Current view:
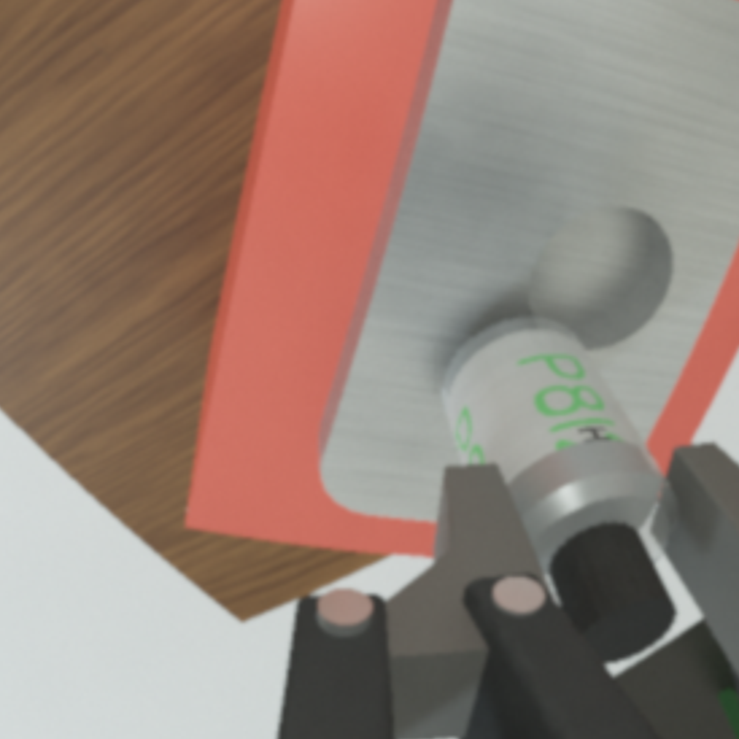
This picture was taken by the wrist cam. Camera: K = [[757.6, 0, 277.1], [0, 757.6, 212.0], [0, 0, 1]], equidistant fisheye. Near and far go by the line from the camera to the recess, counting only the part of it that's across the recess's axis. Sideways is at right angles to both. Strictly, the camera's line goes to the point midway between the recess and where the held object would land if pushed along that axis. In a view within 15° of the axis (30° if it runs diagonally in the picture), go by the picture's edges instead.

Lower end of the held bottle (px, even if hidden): [512, 375]
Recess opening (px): [603, 281]
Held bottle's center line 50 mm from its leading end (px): [623, 622]
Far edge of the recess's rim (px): [632, 334]
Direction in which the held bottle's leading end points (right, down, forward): [0.00, -0.37, 0.93]
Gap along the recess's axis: 2.2 mm
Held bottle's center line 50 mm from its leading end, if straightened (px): [622, 622]
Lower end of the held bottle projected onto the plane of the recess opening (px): [508, 367]

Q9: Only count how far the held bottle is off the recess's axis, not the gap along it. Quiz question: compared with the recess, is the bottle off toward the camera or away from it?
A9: Away from it

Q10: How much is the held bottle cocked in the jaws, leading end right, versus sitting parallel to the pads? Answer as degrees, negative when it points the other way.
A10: 0
